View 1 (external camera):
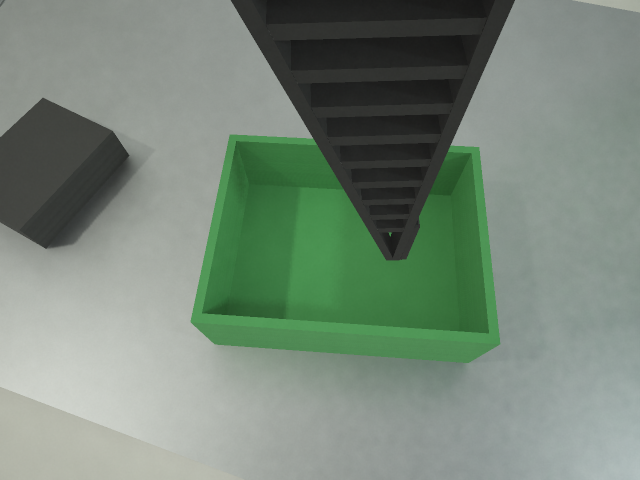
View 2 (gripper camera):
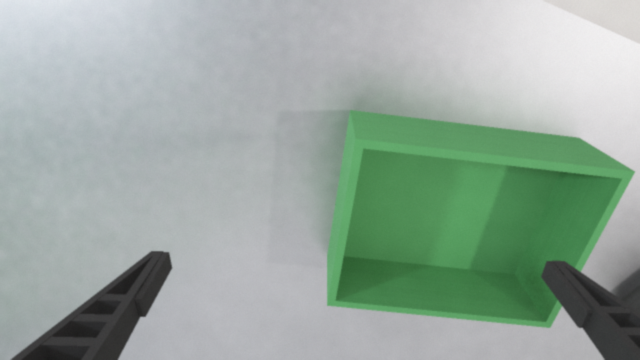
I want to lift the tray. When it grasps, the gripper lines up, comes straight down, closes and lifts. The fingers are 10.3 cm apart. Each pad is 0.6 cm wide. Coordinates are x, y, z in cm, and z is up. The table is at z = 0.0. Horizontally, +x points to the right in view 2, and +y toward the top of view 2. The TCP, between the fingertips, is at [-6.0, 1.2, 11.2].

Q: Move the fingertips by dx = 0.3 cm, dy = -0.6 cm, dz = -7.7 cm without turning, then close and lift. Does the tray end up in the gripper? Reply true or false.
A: true
